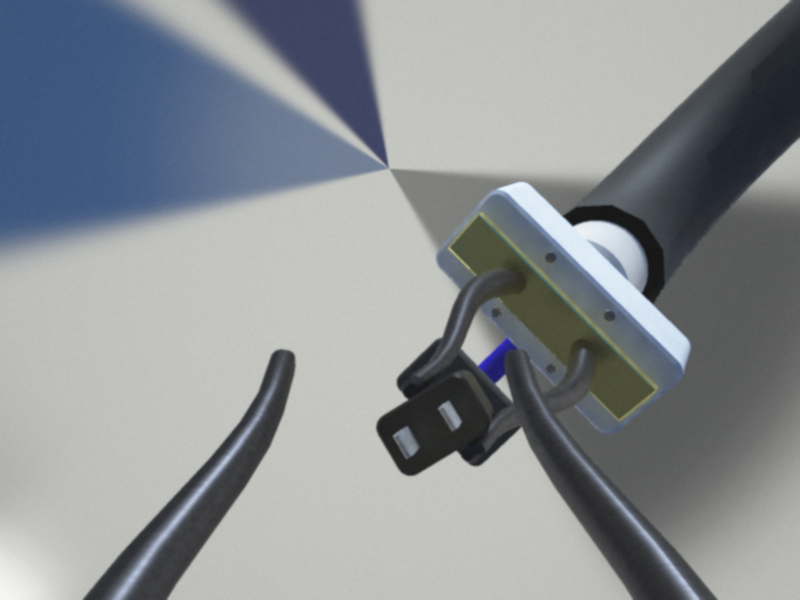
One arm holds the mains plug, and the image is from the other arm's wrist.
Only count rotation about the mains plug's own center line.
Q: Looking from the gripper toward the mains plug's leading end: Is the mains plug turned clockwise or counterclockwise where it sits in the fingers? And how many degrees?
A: 12° counterclockwise

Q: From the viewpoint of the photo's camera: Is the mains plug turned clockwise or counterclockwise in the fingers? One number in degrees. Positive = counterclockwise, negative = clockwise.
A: -12

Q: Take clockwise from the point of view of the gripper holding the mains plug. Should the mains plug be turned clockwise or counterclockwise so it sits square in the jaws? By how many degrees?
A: 12° clockwise

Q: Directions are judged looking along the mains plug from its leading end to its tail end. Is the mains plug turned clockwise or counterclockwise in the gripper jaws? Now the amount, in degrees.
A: 12° clockwise
